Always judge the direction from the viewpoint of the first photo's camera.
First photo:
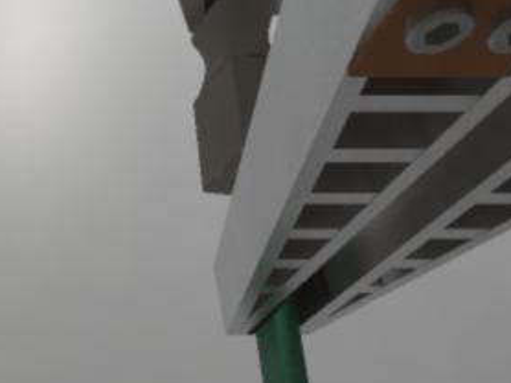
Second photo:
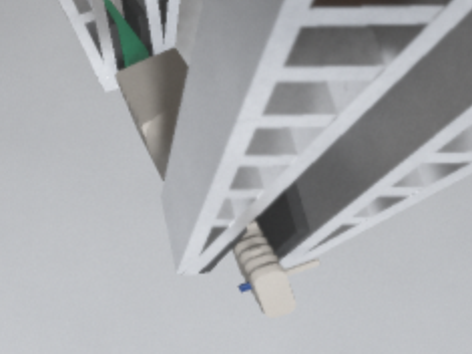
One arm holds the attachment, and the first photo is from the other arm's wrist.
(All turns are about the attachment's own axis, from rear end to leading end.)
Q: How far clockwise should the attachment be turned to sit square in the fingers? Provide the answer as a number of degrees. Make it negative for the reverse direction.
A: -28
